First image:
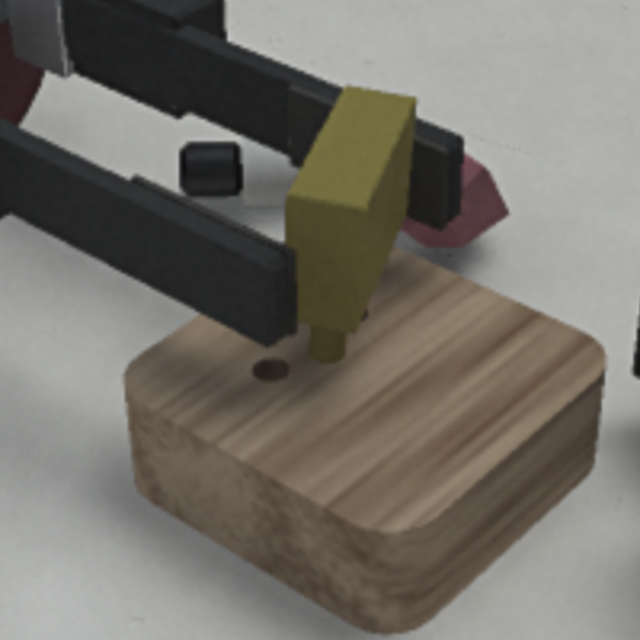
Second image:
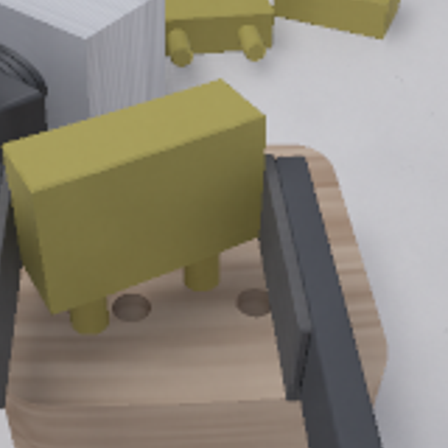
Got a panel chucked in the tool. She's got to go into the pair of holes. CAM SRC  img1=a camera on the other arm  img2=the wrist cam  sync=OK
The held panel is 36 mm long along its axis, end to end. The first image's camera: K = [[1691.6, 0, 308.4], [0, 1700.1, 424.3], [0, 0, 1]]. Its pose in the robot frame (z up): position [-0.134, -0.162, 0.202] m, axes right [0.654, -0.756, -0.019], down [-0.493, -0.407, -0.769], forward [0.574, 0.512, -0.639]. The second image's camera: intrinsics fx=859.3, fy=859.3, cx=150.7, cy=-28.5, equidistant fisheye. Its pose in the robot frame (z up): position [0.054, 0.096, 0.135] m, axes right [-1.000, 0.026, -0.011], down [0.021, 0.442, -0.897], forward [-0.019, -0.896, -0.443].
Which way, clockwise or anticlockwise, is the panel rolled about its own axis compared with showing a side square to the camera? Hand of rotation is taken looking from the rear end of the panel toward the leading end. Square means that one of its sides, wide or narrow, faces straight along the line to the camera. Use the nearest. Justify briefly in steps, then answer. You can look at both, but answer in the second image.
Across its leading end, its midline runs from (73, 329) to (216, 275)
Square to the camera, that would run from (67, 307) to (227, 296)
So it's rolled about 24° anticlockwise
Answer: anticlockwise
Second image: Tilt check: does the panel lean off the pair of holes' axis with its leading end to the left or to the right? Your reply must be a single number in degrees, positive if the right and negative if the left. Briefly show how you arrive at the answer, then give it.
Leading end at (147, 302)
30 mm back along its center line: (137, 163)
If it were straight, that would be at (144, 169)
The difference has a component of 7.5 px to the left
At about 6.67 px/mm, that's 7.5 / 6.67 = 1.1 mm
Its rear end leans asin(1.1 / 30) = 2° that way, so its leading end points to the right
Answer: +2
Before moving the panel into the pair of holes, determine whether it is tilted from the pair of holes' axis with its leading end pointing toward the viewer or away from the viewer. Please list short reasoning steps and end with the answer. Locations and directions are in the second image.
If it were straight, the panel would be seen about 42° from end-on
It's seen about 45° from end-on
Its rear end leans 45 - 42 = 3° away from the viewer, so its leading end points toward the viewer
Answer: toward
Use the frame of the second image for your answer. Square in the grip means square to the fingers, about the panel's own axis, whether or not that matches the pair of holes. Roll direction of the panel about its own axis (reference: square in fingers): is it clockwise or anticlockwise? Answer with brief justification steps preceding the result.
Across its leading end, its midline runs from (73, 329) to (216, 275)
Square in the fingers, that would run from (67, 305) to (227, 297)
So it's rolled about 25° anticlockwise
Answer: anticlockwise
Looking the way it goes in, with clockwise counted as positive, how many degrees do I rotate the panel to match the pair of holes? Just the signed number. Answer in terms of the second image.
+25
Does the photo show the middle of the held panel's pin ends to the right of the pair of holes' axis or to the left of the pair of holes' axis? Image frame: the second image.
left
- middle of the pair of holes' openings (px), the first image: (310, 341)
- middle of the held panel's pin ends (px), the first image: (342, 320)
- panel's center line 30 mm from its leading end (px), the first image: (352, 175)
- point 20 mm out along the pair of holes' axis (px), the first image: (308, 245)
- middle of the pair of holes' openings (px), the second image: (193, 305)
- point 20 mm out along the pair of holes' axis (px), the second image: (196, 221)
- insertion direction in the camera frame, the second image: [0.01, 0.90, 0.44]
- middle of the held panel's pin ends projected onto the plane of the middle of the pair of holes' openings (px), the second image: (147, 304)
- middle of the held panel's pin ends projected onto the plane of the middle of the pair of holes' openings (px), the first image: (342, 321)
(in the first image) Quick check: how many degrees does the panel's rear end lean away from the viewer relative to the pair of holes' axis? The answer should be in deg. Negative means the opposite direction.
0
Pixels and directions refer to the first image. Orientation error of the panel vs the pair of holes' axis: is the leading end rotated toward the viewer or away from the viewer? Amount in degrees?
0°
